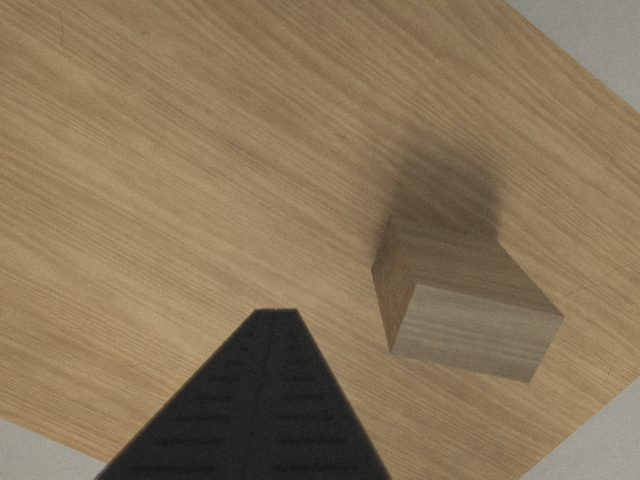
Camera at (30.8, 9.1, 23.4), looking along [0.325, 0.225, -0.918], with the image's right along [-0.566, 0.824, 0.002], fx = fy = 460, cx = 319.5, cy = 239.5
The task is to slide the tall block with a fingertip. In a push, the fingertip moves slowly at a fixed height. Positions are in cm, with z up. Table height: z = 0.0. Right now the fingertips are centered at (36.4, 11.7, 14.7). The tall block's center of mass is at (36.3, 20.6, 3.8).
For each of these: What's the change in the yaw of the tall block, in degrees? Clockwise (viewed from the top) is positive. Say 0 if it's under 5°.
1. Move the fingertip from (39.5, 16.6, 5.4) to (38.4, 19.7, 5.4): -20
